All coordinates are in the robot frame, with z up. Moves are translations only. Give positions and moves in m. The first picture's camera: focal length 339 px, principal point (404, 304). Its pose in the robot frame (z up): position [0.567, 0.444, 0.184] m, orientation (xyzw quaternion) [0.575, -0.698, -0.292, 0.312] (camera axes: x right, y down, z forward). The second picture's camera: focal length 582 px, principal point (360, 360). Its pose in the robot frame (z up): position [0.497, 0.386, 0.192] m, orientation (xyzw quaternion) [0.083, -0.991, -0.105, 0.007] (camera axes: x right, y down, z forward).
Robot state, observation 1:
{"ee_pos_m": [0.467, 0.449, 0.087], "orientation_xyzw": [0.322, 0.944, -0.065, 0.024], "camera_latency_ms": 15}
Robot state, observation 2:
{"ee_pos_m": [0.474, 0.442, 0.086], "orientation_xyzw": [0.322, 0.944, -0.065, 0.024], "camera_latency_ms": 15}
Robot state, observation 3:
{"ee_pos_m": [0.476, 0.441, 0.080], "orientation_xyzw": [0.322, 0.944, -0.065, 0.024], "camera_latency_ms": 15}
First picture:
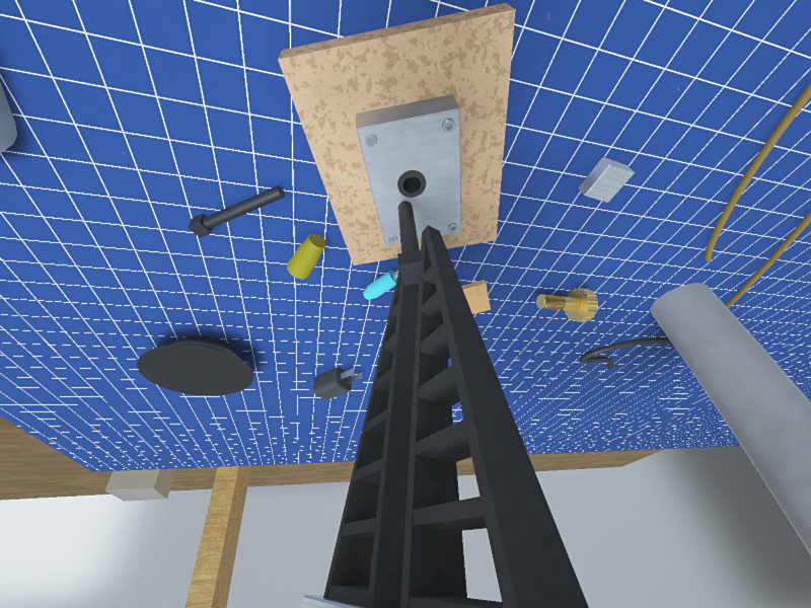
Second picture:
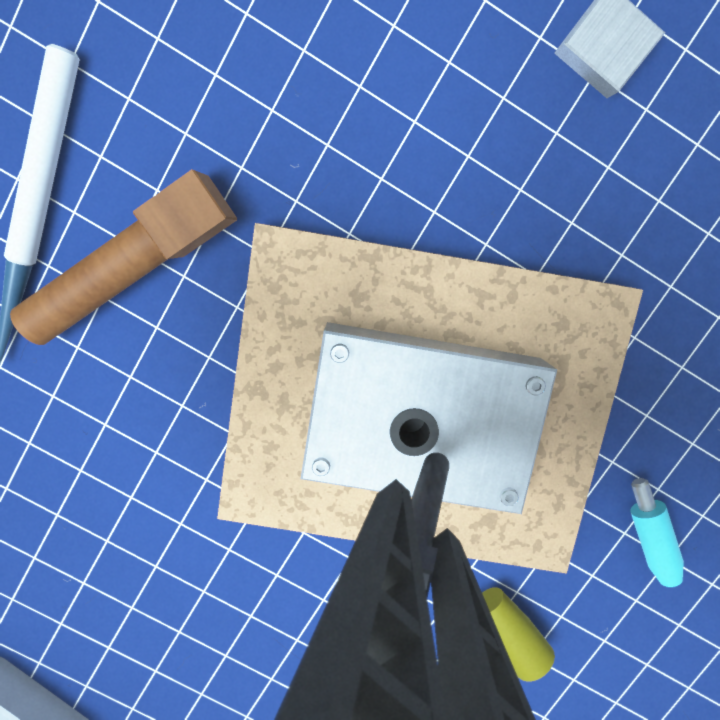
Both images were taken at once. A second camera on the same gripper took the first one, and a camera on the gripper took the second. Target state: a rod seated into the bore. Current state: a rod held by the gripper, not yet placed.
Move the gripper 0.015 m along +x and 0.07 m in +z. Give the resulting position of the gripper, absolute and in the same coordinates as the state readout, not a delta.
[0.491, 0.441, 0.150]

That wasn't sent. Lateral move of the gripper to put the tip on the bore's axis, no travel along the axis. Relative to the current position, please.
[0.006, -0.005, 0.000]

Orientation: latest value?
[0.322, 0.944, -0.065, 0.024]
